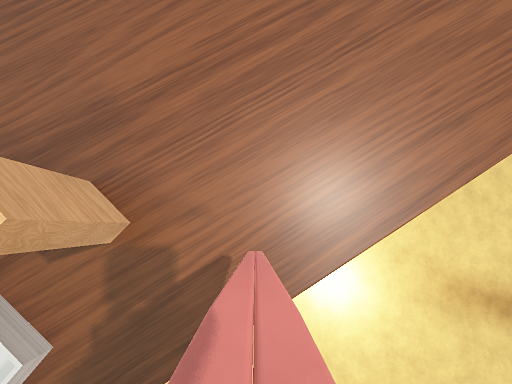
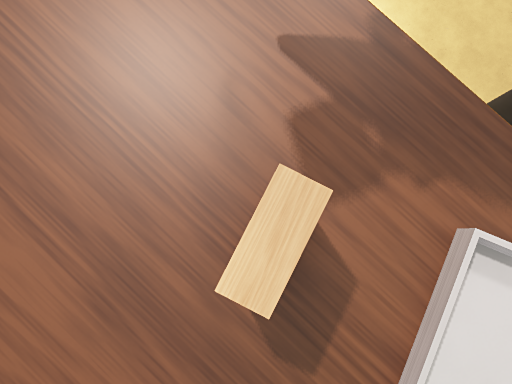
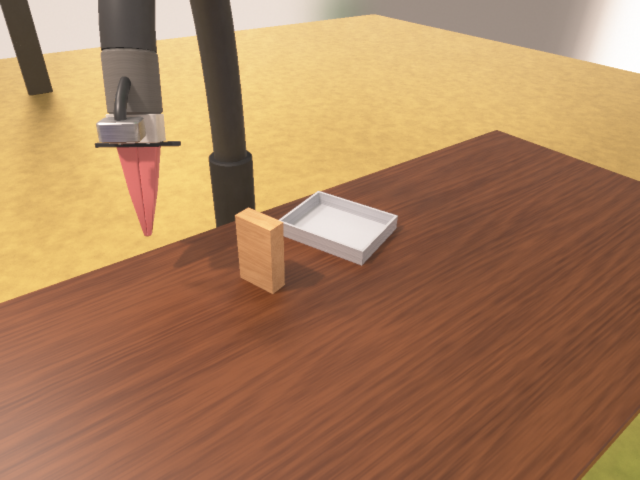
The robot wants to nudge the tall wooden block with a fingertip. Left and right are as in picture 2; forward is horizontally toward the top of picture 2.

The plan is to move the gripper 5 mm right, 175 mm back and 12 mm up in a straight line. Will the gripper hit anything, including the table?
Yes
